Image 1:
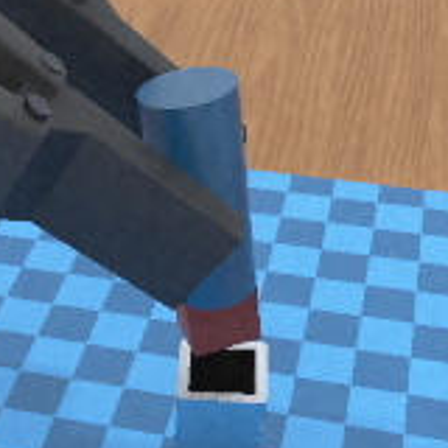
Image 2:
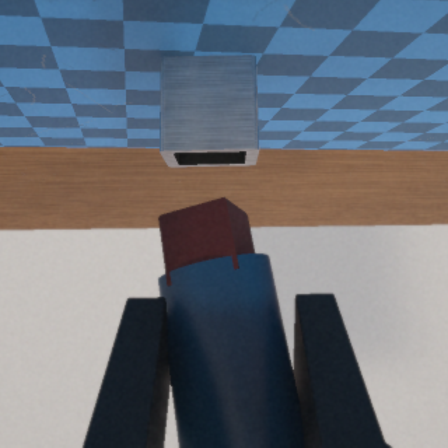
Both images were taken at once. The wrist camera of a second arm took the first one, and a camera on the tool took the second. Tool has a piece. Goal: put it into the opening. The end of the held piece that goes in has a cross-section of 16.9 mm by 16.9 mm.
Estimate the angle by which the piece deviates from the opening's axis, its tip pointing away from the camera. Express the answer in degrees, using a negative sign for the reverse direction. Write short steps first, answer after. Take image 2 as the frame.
If it were straight, the piece would be seen about 85° from end-on
It's seen about 74° from end-on
Its tail end leans 85 - 74 = 11° closer to the camera, so its tip points farther from the camera
Answer: 11
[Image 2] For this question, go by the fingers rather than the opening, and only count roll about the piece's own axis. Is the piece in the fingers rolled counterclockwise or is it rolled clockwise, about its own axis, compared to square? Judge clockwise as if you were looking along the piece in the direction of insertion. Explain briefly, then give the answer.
Across its tip, its midline runs from [173, 221] to [235, 204]
Square in the fingers, that would run from [171, 219] to [236, 207]
So it's rolled about 19° counterclockwise
Answer: counterclockwise
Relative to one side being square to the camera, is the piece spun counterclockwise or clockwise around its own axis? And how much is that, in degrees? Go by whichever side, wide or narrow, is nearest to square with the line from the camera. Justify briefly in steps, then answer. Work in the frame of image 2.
Across its tip, its midline runs from [173, 221] to [235, 204]
Square to the camera, that would run from [171, 219] to [236, 207]
So it's rolled about 18° counterclockwise
Answer: counterclockwise, 18°
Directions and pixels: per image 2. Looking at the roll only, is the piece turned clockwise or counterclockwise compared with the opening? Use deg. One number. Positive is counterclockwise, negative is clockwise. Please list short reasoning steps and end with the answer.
Across its tip, its midline runs from [173, 221] to [235, 204]
Matched to the opening, that would run from [171, 219] to [236, 207]
So it's rolled about 18° counterclockwise
Answer: 18
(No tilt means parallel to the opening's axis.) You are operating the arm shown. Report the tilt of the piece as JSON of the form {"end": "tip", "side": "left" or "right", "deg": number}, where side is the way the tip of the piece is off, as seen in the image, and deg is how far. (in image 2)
{"end": "tip", "side": "left", "deg": 9}
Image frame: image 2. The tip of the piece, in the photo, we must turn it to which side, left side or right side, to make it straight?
right
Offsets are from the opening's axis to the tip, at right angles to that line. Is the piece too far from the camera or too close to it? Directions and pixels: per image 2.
Too close to the camera, by 2.0 mm.
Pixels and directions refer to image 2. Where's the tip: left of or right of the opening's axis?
left
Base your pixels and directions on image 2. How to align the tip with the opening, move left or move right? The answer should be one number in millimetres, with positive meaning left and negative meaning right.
-1.8
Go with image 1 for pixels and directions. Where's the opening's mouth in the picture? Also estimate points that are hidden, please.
[222, 369]
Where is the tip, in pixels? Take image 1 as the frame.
[218, 332]
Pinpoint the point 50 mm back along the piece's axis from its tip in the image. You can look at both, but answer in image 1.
[190, 118]
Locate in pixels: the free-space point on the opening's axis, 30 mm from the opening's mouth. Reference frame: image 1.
[232, 272]
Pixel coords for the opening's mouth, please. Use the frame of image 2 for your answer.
[210, 158]
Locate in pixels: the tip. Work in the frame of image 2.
[204, 213]
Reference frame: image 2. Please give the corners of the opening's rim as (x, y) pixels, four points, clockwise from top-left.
[172, 152], [246, 151], [244, 163], [178, 165]
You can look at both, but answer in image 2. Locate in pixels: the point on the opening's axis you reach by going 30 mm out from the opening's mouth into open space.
[212, 282]
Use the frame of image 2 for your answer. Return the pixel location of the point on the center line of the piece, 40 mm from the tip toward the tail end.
[234, 392]
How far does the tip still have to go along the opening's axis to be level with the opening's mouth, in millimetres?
13.7 mm
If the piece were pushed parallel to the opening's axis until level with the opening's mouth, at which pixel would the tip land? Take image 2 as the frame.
[203, 157]
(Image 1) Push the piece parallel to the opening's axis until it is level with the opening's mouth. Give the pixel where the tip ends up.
[214, 374]
